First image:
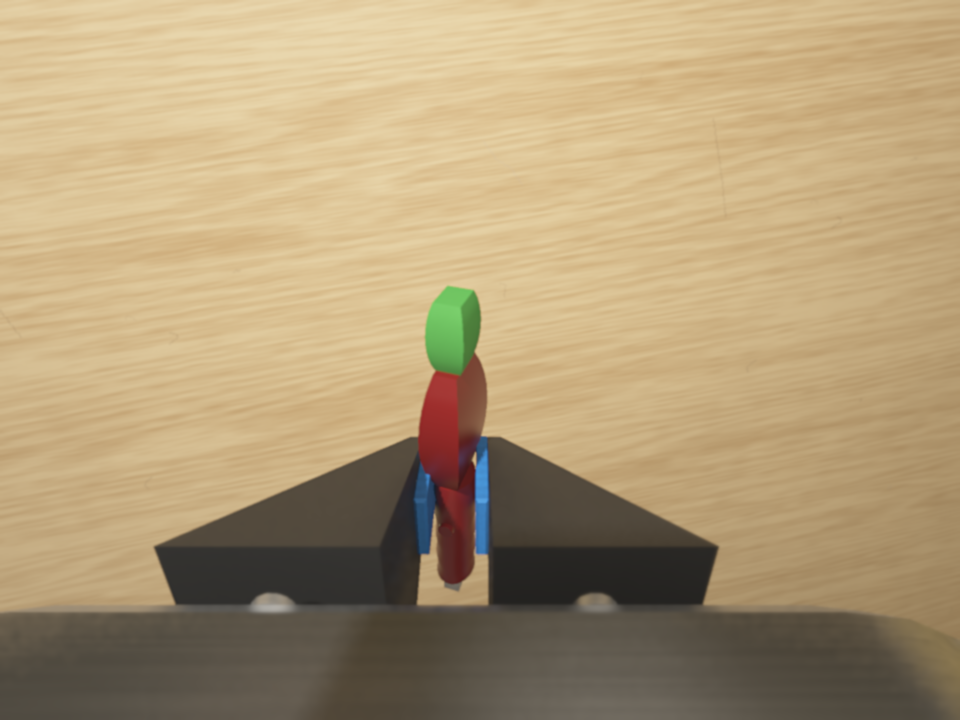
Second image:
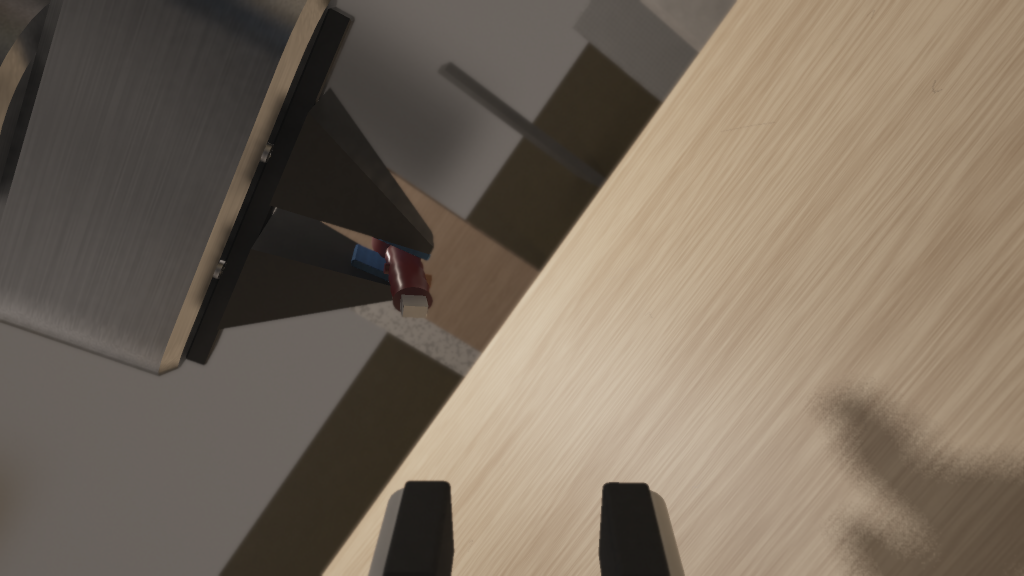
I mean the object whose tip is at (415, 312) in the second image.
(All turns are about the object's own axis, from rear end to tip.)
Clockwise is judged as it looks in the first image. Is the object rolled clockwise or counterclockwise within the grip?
clockwise
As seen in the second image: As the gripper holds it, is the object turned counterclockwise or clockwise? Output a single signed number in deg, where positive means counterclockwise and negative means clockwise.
18.3
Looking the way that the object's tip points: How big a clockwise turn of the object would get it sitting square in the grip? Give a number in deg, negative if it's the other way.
-18.3
